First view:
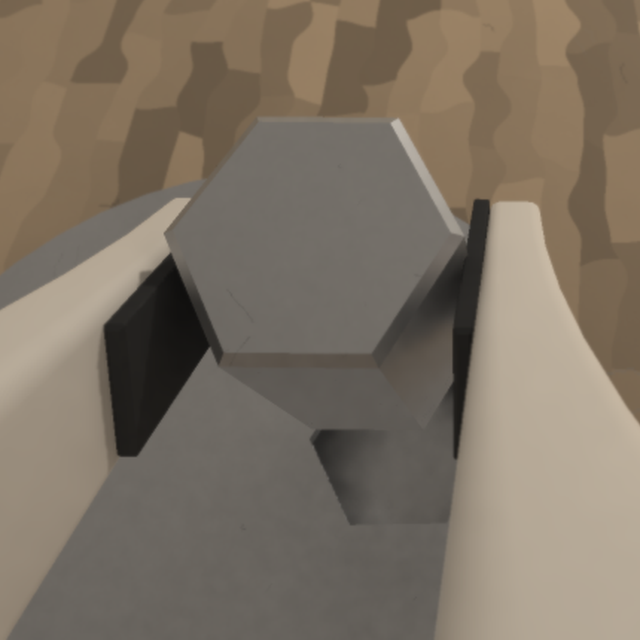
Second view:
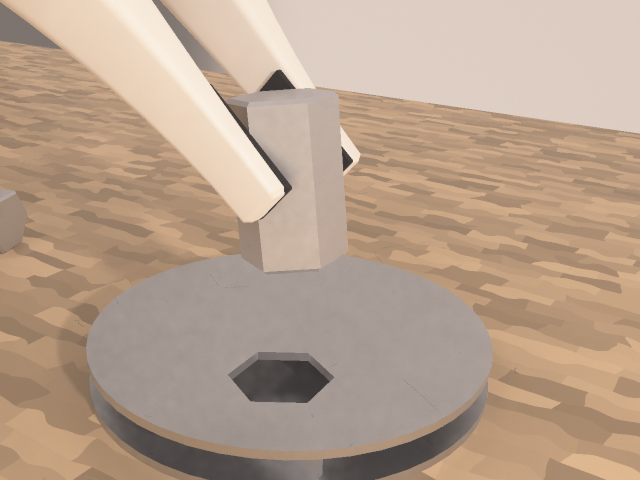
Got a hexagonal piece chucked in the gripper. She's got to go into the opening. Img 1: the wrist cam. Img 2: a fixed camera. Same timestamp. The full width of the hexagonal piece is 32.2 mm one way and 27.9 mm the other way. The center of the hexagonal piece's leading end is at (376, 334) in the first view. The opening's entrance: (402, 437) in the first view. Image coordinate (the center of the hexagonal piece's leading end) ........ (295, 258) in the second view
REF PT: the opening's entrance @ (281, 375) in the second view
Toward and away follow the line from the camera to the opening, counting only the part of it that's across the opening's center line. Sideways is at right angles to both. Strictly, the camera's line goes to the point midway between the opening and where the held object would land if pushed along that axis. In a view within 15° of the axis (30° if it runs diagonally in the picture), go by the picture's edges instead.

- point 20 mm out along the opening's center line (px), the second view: (282, 321)
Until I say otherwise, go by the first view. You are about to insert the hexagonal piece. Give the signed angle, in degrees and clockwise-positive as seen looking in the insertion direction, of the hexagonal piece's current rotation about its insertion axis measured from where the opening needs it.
+2°
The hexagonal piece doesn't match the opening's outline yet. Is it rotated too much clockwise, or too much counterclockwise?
It's rotated too much clockwise.
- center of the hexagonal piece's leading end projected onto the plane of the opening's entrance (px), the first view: (404, 413)
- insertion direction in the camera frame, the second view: [-0.04, 0.93, 0.37]
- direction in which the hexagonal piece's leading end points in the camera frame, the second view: [0.07, 0.95, 0.30]
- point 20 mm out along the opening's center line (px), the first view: (390, 406)
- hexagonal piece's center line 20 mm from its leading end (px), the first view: (355, 300)
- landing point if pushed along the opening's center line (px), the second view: (292, 380)
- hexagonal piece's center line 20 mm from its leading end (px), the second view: (289, 193)
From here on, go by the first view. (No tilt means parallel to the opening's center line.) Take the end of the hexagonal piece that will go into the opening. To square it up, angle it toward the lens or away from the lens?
Toward the lens
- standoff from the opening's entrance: 4.25 cm
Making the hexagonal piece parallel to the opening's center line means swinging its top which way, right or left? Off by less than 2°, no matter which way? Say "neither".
right
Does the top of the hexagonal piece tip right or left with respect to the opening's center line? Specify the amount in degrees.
3° left
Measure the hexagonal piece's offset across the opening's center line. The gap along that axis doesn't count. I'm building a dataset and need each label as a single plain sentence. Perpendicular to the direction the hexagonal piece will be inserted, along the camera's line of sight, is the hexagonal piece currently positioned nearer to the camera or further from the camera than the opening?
It is positioned further from the camera.
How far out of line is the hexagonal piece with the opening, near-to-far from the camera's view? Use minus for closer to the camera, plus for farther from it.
+4.0 mm
